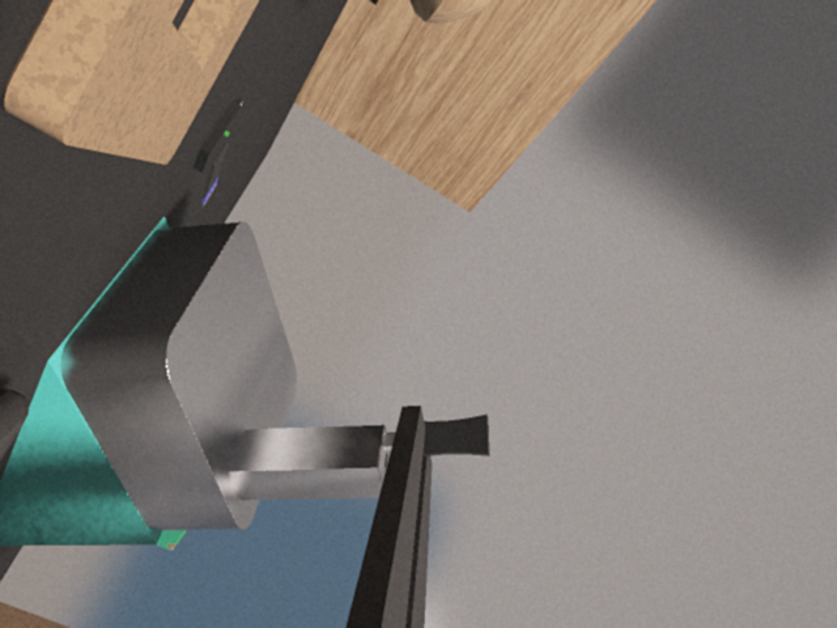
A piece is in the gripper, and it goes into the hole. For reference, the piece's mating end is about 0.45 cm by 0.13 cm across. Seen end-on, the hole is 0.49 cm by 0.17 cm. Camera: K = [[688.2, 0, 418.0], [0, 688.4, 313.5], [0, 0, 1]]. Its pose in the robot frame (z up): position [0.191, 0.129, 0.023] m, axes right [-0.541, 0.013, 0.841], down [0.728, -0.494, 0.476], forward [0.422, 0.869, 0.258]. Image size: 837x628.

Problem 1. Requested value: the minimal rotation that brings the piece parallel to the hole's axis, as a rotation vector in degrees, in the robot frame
[-2, 4, -1]
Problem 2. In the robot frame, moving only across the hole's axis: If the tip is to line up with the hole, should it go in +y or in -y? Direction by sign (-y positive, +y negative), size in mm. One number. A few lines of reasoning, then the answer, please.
Move down in the image ≈ 4.6 mm, along [0.62, -0.65, 0.44]
Move away from the camera ≈ 3.1 mm, along [0.46, 0.75, 0.47]
y: 4.6 × -0.65 + 3.1 × 0.75 = -0.7 mm
Answer: 0.7
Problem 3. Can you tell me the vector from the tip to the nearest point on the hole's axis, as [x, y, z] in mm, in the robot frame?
[4.3, -0.7, 3.5]
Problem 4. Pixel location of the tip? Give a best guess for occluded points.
(383, 441)
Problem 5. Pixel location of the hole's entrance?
(386, 460)
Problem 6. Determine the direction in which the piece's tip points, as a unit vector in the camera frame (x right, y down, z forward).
[-0.97, 0.09, 0.21]
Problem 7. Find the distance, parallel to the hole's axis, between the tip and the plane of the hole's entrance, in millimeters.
0.2 mm
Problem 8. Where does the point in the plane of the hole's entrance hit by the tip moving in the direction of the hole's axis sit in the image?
(383, 441)
